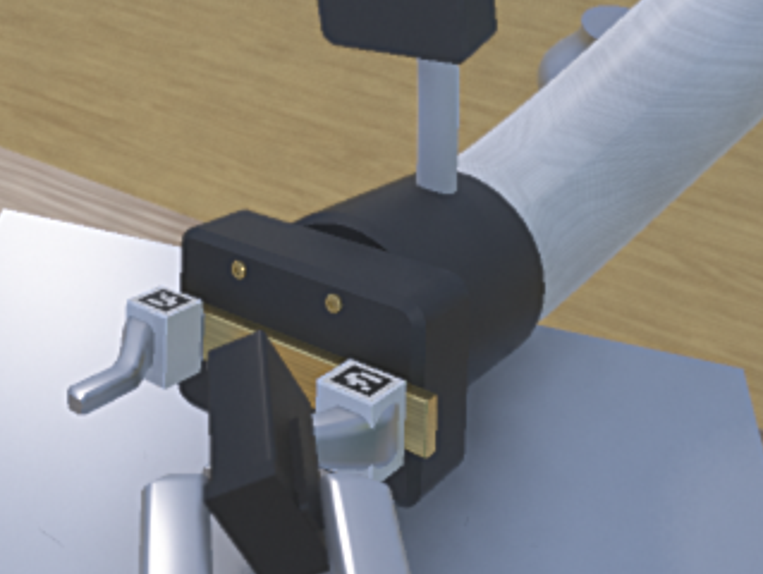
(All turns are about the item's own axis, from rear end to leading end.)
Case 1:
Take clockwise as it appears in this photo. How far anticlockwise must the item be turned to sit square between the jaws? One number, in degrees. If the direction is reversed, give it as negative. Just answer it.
-28

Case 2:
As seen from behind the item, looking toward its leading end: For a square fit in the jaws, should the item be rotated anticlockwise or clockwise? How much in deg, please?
clockwise, 28°

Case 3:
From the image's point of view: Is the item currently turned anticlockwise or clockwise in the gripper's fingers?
anticlockwise
